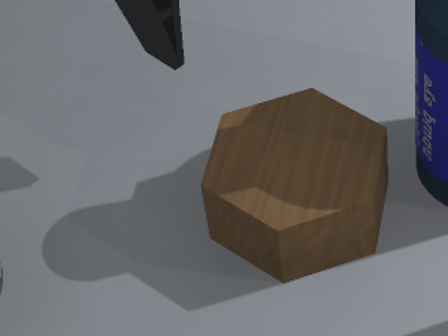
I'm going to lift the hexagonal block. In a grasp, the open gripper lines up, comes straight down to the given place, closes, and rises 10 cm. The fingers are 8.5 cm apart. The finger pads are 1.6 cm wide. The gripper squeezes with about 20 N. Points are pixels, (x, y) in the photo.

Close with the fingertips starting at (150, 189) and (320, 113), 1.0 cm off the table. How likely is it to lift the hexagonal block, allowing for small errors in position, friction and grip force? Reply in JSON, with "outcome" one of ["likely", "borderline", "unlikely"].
{"outcome": "borderline"}
